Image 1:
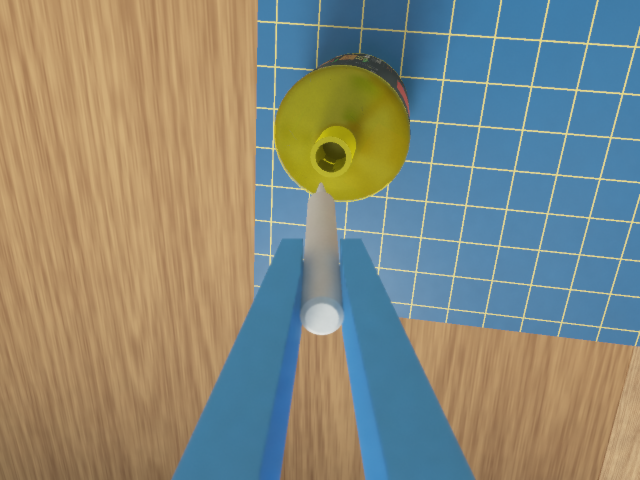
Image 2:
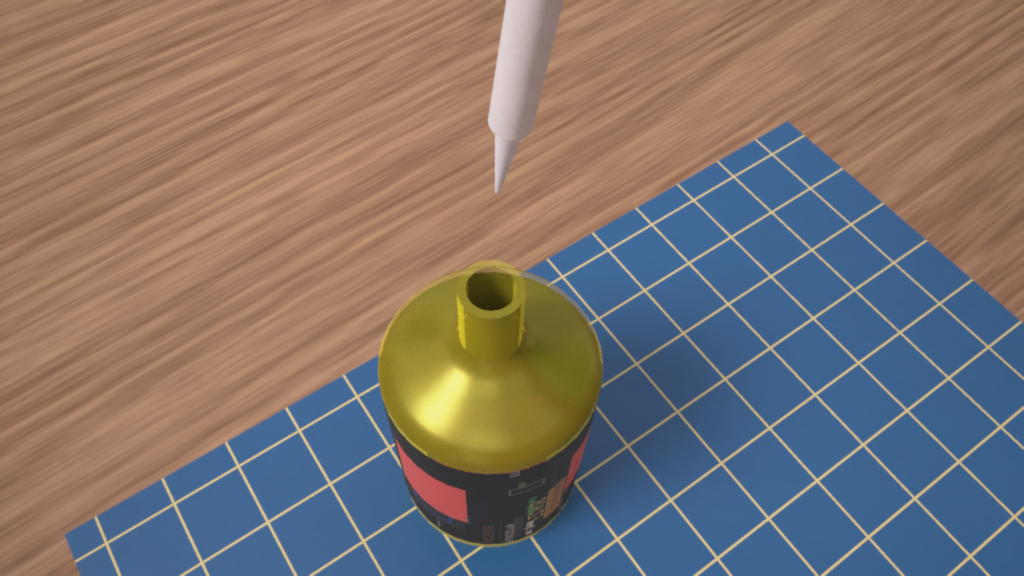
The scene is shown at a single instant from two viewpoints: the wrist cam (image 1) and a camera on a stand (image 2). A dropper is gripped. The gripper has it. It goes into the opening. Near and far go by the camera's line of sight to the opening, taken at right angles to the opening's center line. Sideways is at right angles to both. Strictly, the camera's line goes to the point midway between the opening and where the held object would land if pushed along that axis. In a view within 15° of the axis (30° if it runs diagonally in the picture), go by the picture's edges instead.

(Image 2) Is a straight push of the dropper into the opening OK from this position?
No. Tilt the dropper's back end 6 degrees to the left and 6 degrees further from the camera, pivoting on its tip. Then guide it straight in.
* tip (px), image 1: (321, 184)
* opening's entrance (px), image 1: (330, 157)
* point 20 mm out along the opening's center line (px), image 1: (324, 169)
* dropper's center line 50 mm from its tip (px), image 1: (321, 235)
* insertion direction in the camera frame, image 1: [0.14, -0.38, 0.92]
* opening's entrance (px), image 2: (491, 288)
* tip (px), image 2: (497, 191)
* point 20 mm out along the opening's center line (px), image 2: (491, 243)
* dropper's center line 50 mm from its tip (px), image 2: (532, 14)
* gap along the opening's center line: 40.4 mm
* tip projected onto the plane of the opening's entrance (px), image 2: (495, 291)
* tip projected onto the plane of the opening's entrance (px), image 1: (334, 156)

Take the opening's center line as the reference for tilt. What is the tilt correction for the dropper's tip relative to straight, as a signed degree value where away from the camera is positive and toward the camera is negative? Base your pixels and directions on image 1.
-4°

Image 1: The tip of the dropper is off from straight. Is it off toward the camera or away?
away
